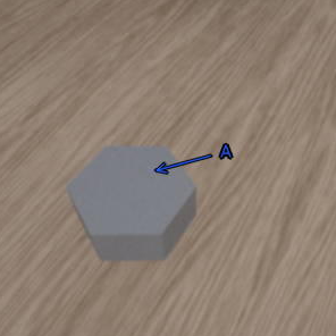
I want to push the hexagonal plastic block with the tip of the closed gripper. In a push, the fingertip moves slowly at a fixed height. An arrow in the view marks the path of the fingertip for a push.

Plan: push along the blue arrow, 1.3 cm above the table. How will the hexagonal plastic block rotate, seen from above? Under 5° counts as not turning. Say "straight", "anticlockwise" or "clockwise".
anticlockwise

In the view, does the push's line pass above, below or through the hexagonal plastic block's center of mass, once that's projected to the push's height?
Above it

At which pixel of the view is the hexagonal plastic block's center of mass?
(134, 201)

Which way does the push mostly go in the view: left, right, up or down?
left
